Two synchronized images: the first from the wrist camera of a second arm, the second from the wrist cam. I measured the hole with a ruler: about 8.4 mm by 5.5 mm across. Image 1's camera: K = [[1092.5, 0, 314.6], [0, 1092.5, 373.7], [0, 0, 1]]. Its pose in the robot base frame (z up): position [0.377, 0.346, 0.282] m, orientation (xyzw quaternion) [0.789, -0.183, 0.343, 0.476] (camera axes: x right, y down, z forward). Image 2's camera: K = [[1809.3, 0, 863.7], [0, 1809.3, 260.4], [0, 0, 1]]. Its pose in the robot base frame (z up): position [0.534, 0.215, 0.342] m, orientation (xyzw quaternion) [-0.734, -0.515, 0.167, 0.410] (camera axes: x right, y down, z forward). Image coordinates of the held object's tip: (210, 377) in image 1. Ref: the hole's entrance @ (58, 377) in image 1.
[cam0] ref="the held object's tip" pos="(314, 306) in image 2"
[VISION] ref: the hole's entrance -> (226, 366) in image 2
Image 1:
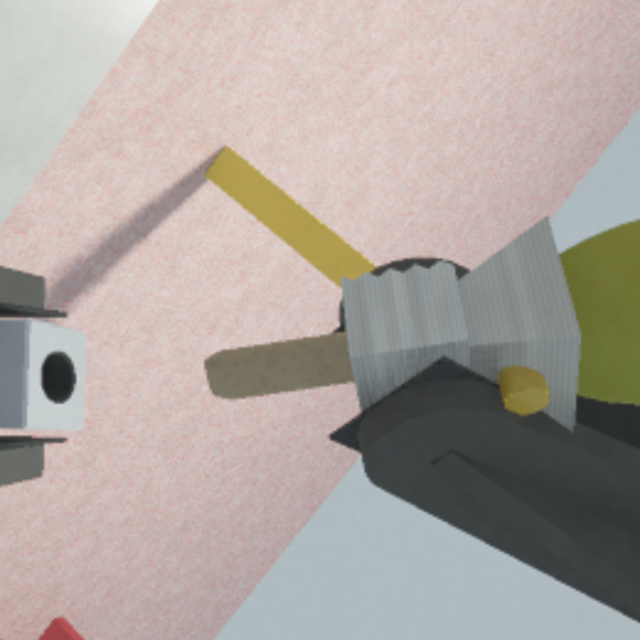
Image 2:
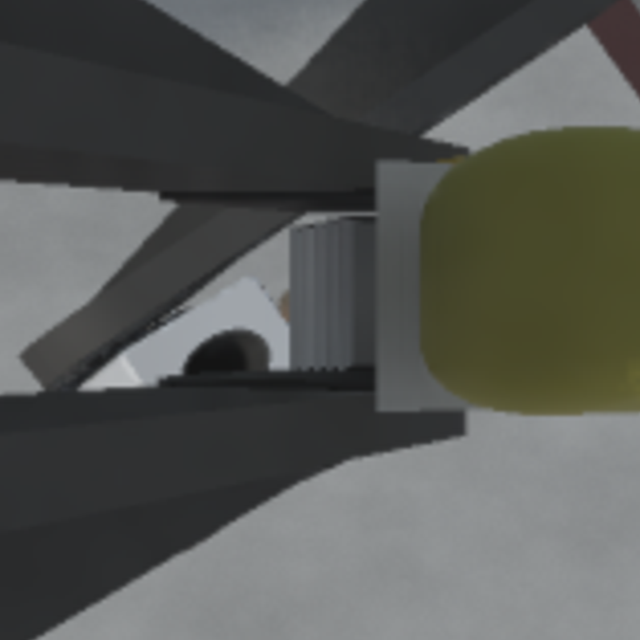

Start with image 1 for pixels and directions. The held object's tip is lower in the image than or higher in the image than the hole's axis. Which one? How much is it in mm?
Higher, 0.1 mm
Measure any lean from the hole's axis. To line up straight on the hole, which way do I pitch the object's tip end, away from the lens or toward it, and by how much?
Away from the lens, 9°
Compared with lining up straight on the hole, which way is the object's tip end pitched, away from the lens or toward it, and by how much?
Toward the lens, 9°
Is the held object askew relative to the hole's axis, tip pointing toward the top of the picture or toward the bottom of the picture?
Down
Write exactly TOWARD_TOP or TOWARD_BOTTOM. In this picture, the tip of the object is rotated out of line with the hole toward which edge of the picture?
TOWARD_BOTTOM
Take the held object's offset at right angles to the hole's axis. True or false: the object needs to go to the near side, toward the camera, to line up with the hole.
False
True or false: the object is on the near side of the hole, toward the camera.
True
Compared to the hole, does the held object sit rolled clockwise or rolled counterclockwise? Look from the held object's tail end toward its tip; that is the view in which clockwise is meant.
Clockwise
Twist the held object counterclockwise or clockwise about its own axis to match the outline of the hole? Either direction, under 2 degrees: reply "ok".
Counterclockwise
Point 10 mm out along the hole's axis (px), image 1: (138, 377)
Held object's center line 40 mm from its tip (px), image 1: (571, 324)
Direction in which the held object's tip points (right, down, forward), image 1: [-0.99, 0.15, 0.08]
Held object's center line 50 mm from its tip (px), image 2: (576, 279)
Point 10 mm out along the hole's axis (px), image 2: (262, 341)
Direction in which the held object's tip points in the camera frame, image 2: [-0.58, 0.06, 0.81]
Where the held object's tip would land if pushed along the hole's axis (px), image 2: (241, 356)
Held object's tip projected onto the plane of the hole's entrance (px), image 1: (52, 376)
